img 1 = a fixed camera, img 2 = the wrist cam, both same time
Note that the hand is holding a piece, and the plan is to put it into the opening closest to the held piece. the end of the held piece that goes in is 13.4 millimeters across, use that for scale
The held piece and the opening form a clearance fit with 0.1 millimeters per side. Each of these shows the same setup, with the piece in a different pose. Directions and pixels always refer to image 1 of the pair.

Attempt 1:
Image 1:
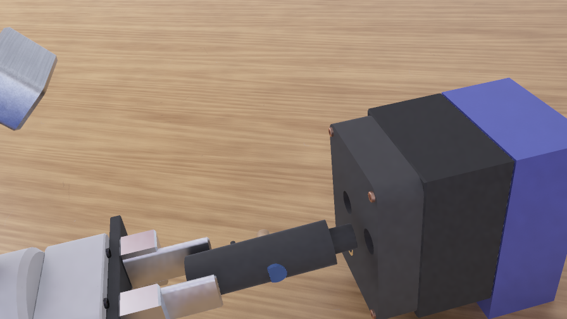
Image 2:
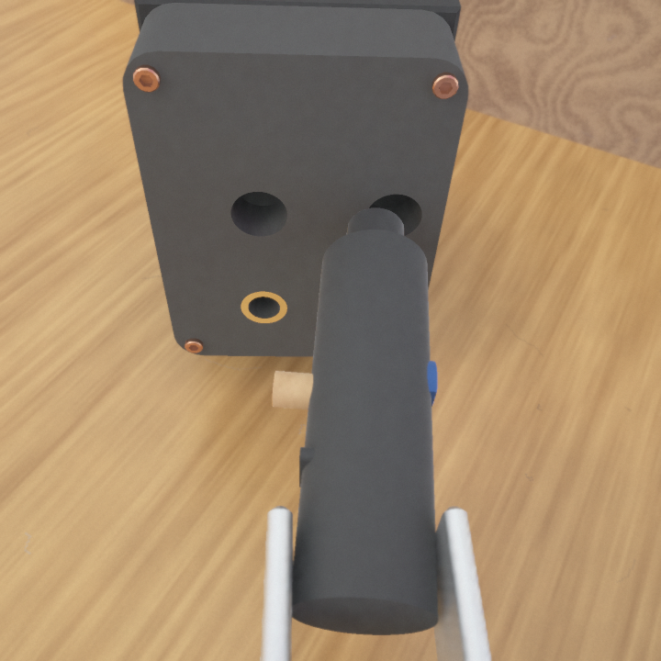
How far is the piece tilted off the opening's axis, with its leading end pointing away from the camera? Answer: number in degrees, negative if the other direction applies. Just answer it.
-7
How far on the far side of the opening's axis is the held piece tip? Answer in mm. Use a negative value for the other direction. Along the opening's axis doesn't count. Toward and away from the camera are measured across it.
2.4

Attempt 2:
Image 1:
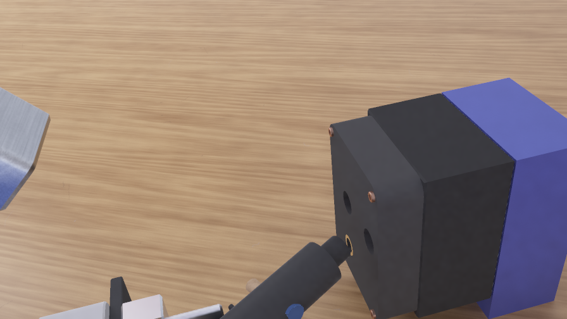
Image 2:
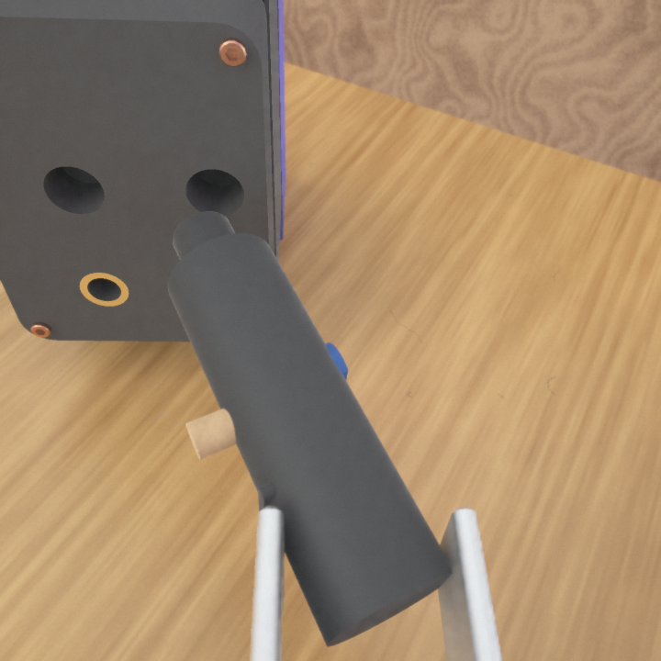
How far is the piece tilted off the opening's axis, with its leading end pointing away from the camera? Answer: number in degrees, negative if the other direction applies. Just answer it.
13
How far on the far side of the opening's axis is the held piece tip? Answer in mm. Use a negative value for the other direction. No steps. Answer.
1.3

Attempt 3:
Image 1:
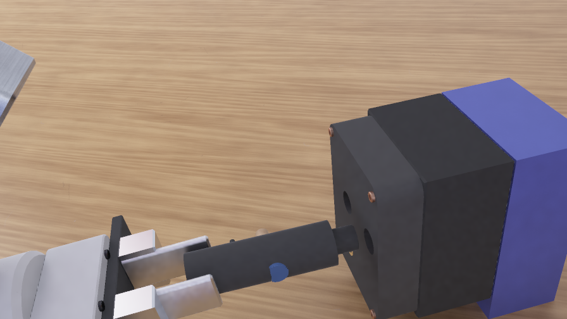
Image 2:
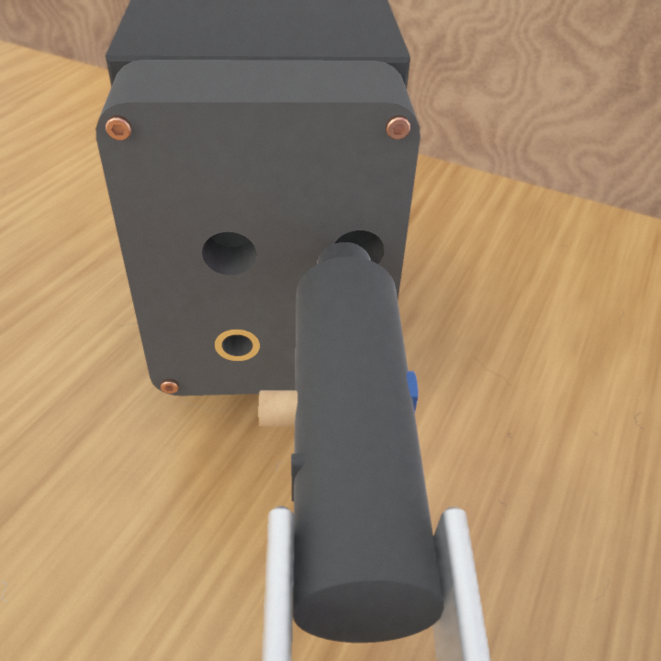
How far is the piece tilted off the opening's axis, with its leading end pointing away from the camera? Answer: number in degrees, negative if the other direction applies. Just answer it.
-2
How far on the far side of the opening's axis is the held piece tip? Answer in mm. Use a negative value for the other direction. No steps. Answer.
2.0

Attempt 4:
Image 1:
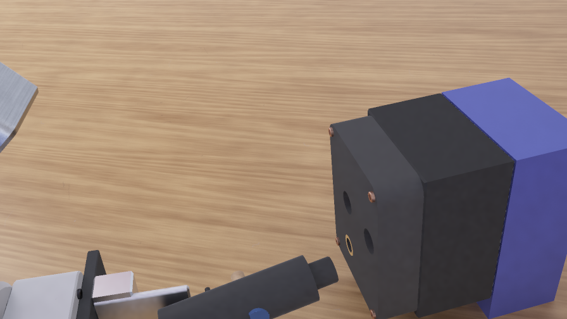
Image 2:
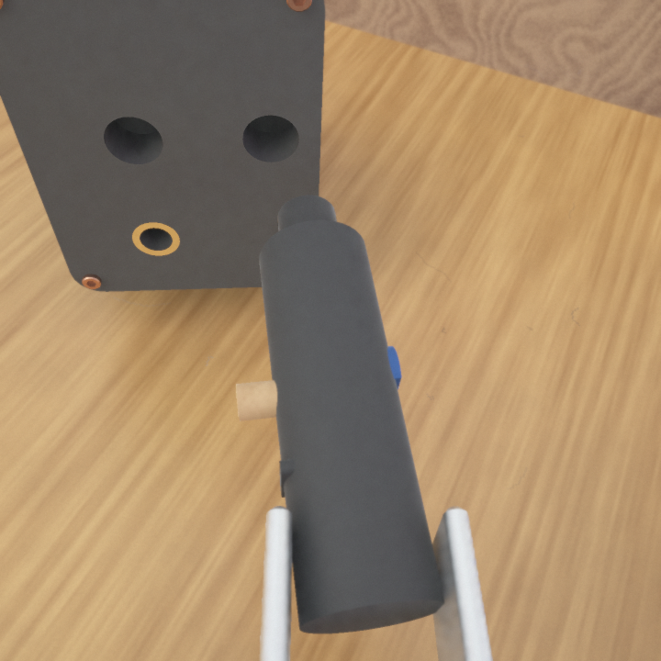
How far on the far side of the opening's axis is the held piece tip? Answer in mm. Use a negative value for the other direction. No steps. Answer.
-1.6
